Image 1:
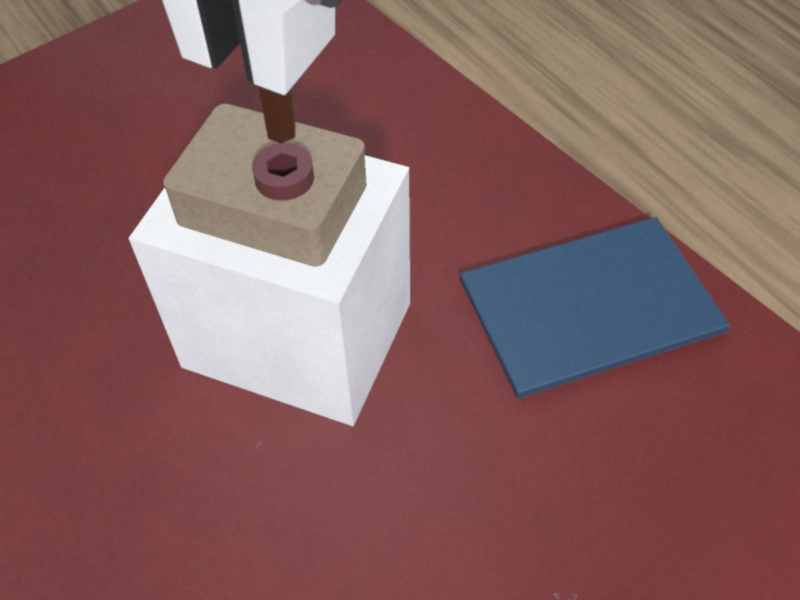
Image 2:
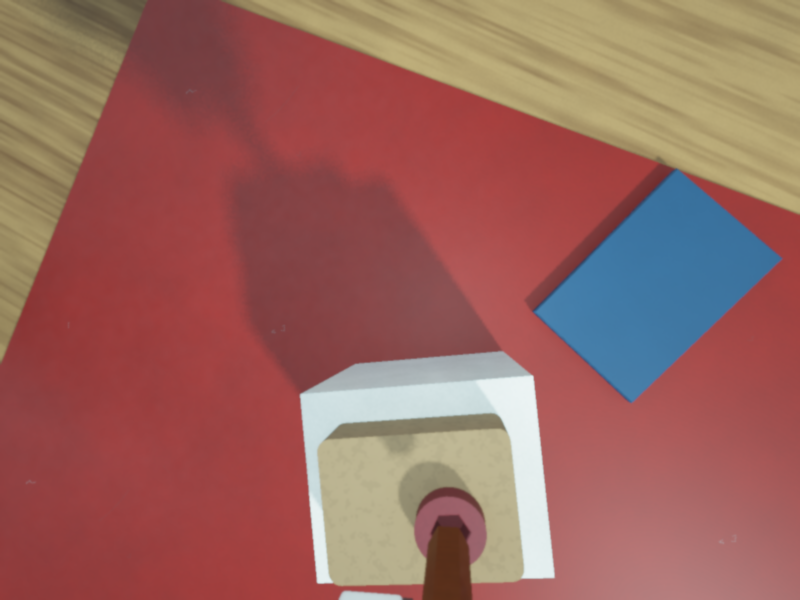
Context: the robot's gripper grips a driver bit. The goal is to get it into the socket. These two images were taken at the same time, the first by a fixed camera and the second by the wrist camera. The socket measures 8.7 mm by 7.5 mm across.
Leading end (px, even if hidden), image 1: [282, 134]
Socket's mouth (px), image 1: [282, 164]
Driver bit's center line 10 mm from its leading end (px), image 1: [277, 104]
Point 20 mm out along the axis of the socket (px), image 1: [272, 106]
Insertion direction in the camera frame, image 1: [0.01, 0.58, 0.81]
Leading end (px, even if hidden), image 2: [448, 543]
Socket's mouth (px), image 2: [450, 533]
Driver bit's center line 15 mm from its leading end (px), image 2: [447, 591]
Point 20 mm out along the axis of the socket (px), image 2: [449, 592]
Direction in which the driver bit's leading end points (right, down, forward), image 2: [0.13, 0.02, 0.99]
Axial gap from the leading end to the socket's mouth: 8.7 mm
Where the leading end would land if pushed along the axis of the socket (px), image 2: [448, 522]
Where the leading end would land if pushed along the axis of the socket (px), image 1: [286, 158]
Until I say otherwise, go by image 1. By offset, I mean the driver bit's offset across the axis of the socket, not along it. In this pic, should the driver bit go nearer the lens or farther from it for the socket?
Nearer
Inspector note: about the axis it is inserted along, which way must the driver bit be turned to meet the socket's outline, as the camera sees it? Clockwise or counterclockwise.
counterclockwise
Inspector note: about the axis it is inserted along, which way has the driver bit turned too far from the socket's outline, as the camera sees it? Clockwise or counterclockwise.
clockwise
